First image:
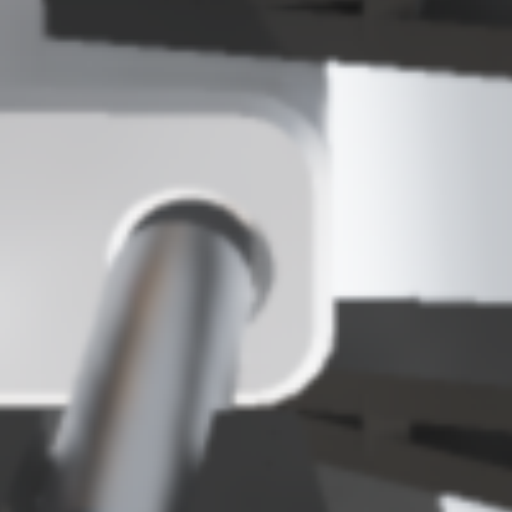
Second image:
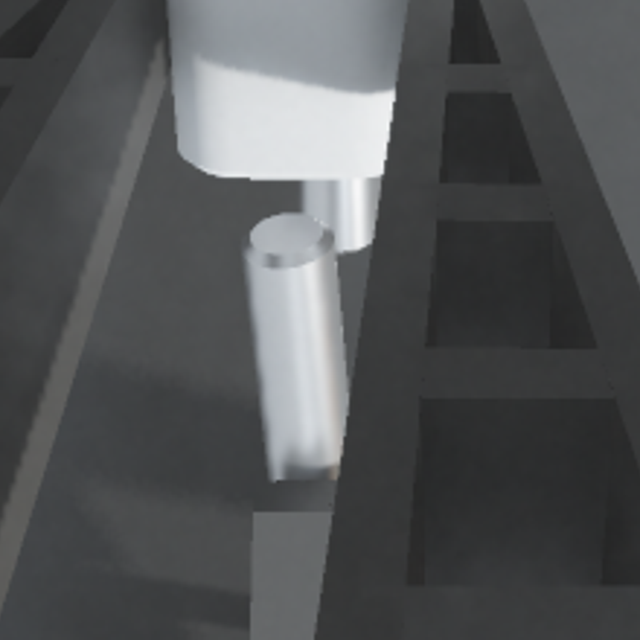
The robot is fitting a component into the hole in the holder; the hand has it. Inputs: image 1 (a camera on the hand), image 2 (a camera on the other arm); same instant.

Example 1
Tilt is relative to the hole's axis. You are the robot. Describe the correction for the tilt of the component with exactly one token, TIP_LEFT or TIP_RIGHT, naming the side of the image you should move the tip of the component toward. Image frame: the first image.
TIP_LEFT
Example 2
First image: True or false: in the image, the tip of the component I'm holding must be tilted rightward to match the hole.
False
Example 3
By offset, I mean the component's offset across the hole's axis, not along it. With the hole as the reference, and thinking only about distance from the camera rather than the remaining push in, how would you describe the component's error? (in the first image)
Closer to the camera than the target
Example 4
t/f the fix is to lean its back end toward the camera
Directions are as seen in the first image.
true
